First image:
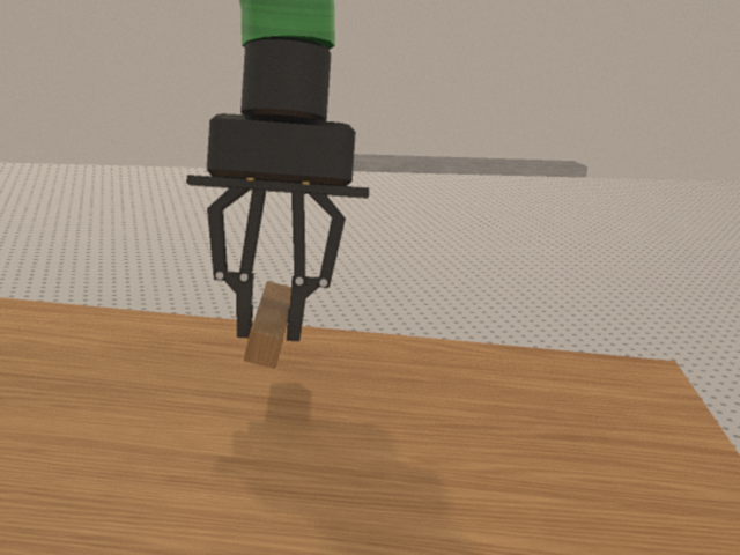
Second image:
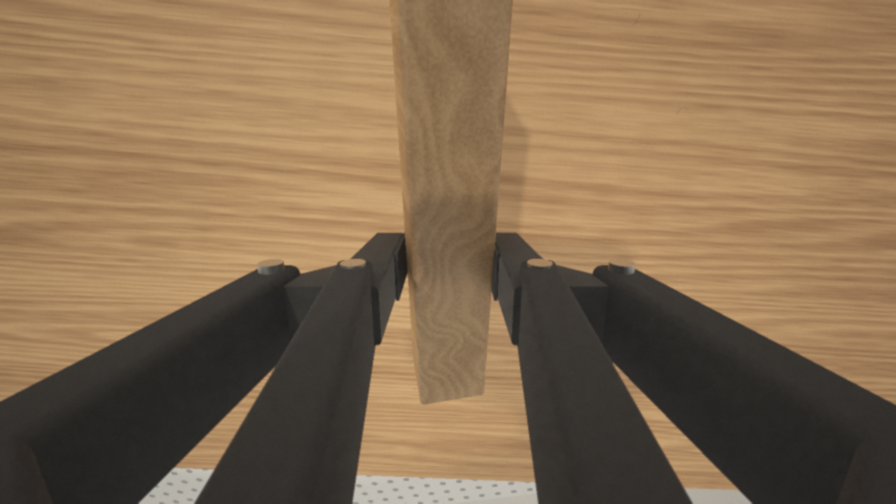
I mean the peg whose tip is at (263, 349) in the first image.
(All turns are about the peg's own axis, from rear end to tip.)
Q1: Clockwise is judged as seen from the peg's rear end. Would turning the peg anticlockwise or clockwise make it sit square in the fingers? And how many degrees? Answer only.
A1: Clockwise, 11°
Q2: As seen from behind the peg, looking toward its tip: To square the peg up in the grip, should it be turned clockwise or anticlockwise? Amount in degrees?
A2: Clockwise, 11°
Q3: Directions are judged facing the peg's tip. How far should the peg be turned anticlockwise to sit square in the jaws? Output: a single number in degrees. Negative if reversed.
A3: 11
